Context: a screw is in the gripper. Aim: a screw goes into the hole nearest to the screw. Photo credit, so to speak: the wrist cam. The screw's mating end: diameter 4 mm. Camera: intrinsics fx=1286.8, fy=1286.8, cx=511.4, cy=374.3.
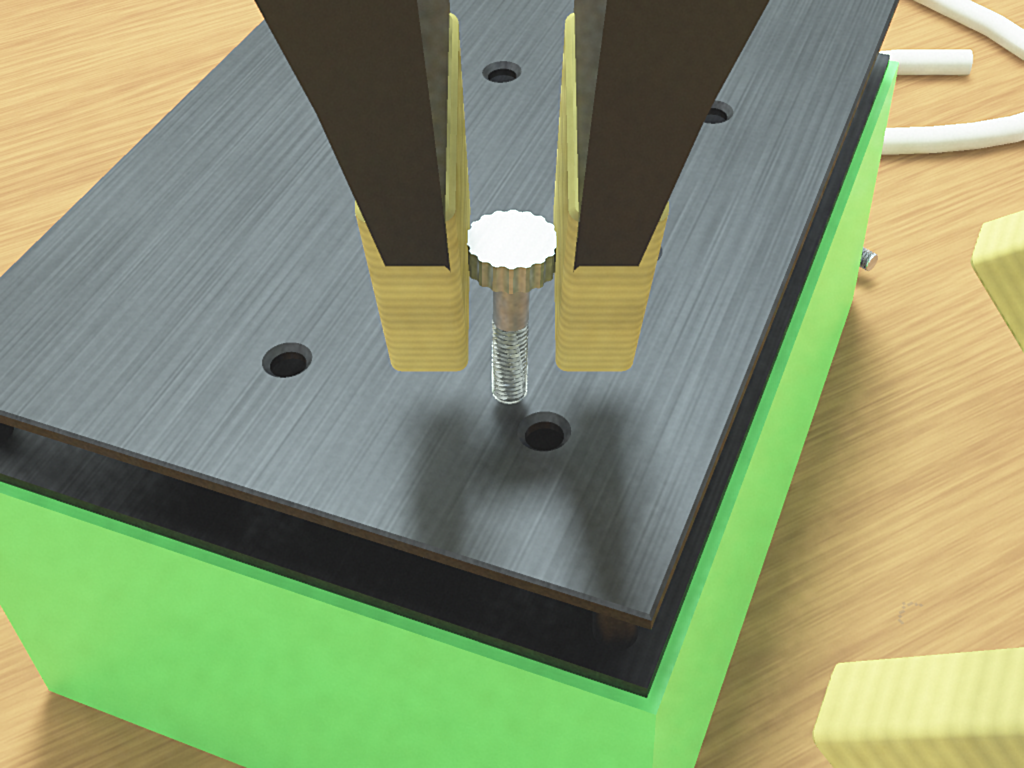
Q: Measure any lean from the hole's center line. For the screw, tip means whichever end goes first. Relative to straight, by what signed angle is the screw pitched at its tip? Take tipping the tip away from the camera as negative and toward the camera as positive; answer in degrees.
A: +2°
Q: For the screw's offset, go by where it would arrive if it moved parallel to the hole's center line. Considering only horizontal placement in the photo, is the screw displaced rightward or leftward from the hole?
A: It's displaced leftward.
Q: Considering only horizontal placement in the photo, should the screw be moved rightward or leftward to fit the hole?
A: It should be moved rightward.
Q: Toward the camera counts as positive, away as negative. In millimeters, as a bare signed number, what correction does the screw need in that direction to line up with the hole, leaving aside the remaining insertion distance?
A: 4.4
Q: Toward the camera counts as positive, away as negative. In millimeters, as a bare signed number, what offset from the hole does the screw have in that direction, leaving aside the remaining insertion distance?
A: -4.4
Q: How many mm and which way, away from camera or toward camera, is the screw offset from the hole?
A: 4.4 mm away from the camera.
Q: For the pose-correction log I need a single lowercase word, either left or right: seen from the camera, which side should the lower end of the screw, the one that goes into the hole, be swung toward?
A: right
